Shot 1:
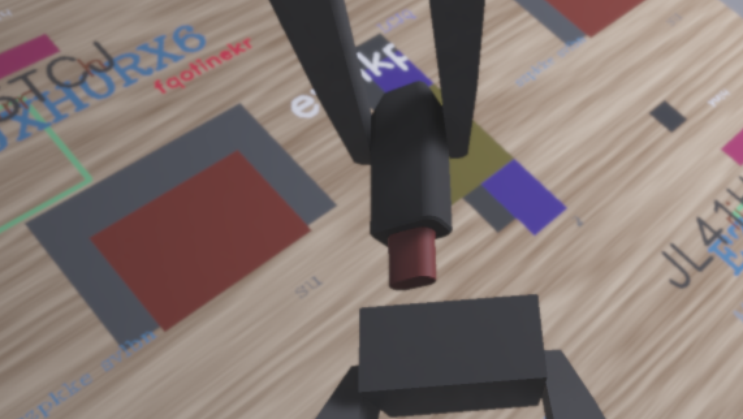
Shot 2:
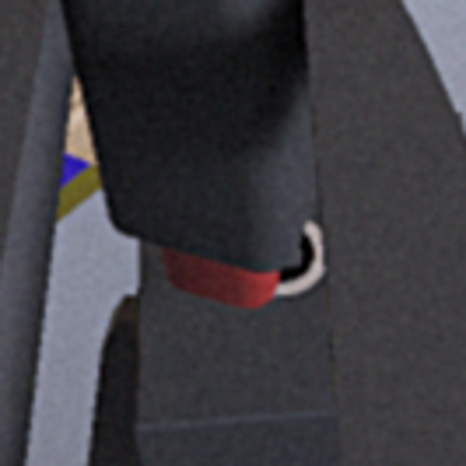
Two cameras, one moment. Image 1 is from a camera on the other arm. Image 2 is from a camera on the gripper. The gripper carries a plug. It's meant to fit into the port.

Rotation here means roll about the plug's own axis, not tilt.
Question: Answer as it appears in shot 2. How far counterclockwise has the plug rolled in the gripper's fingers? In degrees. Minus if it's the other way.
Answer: -22
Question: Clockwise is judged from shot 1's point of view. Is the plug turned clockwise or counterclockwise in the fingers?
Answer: counterclockwise
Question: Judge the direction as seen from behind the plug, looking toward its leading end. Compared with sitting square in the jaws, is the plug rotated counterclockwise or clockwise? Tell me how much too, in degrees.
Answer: 22° clockwise
